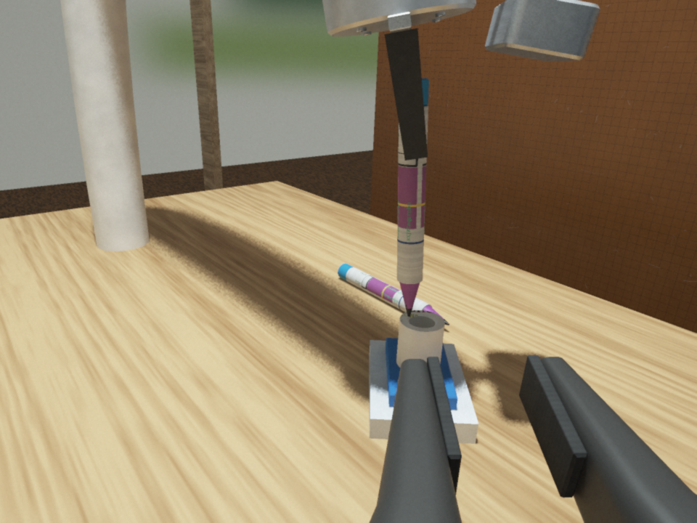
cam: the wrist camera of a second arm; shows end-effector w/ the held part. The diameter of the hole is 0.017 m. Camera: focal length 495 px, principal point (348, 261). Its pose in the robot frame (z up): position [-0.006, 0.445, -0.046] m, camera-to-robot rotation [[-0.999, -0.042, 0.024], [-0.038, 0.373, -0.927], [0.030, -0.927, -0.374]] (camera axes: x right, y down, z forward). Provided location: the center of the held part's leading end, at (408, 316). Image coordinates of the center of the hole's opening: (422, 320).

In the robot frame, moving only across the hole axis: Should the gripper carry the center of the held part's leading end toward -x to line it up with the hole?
yes

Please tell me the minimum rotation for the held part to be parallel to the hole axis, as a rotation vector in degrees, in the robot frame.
[-2, -3, 0]

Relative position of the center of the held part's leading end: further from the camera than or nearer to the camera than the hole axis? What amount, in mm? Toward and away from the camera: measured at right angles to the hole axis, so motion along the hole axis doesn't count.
4.8 mm nearer

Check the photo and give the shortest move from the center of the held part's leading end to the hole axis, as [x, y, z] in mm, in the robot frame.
[-9.2, -3.6, 0.0]

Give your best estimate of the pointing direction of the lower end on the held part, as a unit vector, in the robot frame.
[-0.05, 0.03, -1.00]

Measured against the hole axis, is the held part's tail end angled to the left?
yes

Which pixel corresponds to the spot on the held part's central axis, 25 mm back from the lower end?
(409, 280)

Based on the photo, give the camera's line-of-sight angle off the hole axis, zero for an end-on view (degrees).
62

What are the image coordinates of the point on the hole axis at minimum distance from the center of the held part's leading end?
(422, 314)
